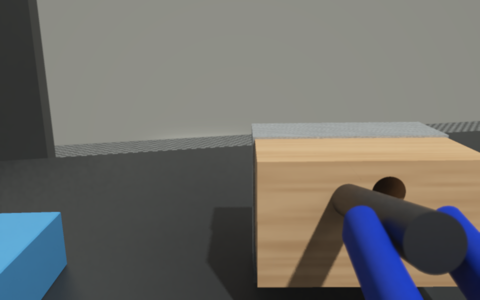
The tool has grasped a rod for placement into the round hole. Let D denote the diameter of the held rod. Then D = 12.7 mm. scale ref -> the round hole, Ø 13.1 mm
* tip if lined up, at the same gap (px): [390, 194]
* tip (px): [348, 200]
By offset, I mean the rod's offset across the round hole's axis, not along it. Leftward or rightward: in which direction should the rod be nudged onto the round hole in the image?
Rightward
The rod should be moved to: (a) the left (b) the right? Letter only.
b
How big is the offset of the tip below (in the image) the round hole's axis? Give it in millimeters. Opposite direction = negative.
2.6
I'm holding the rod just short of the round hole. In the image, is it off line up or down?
down
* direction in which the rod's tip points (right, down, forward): [0.03, 0.01, 1.00]
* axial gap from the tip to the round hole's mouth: 1.7 mm
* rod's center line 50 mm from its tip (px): [391, 221]
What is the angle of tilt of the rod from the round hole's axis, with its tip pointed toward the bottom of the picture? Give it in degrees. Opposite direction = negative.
14
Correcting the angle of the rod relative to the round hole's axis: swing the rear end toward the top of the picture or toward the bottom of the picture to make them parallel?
down
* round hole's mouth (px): [388, 192]
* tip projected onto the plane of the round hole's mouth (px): [347, 198]
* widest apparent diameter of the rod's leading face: 34 px
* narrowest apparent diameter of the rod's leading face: 33 px
